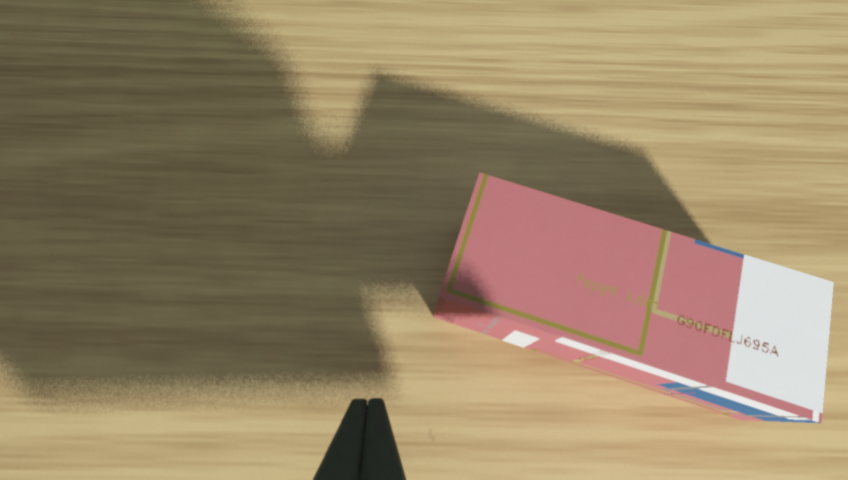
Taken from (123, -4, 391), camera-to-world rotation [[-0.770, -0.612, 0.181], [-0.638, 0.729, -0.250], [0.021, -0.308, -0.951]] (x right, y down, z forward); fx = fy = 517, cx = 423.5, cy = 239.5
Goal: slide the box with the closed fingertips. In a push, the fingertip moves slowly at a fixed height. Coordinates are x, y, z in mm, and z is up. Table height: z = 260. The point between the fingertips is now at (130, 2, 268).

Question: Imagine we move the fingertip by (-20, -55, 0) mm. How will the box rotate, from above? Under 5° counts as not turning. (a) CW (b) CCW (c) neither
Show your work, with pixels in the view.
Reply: The push goes from (368, 408) to (577, 279).
In the view, it goes mostly right.
The center of mass is at (615, 301). Projected to the push's height, it's at (607, 305).
The push's line passes above the center of mass.
Pushing right, above the center of mass, turns it clockwise.
Answer: a
